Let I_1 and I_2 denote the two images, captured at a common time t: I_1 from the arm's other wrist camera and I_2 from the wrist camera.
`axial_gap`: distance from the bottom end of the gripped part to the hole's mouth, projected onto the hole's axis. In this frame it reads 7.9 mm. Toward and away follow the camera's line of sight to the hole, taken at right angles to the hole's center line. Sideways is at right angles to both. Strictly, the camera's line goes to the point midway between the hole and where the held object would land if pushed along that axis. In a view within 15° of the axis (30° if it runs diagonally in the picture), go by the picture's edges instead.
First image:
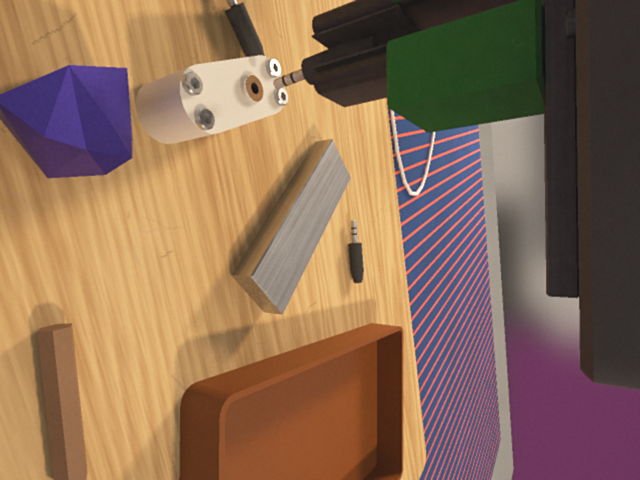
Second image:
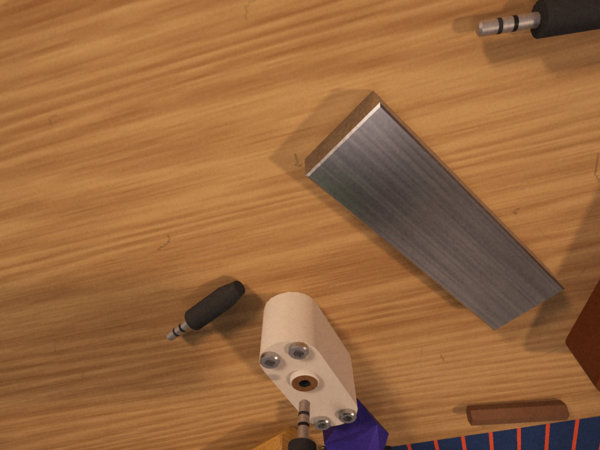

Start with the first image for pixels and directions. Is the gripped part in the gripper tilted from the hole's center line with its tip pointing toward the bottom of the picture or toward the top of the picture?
down
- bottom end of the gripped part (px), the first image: (275, 84)
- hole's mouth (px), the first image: (254, 88)
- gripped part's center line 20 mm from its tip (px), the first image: (324, 66)
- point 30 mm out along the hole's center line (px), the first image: (327, 66)
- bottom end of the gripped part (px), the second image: (304, 401)
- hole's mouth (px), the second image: (304, 383)
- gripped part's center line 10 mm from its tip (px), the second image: (303, 432)
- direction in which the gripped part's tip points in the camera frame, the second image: [0.06, -0.55, 0.83]
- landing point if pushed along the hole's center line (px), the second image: (304, 380)
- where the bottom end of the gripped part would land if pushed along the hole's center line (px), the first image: (258, 89)
